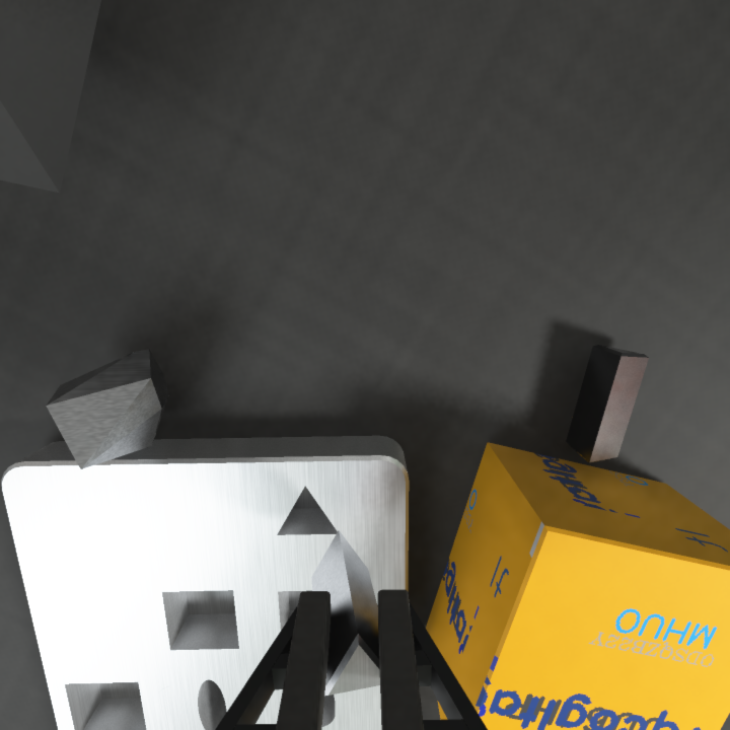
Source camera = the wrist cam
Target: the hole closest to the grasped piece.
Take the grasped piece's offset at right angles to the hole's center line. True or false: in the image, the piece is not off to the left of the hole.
True
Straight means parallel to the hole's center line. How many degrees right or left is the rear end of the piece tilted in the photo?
10° right.
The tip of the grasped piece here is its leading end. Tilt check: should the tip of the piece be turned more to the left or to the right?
right
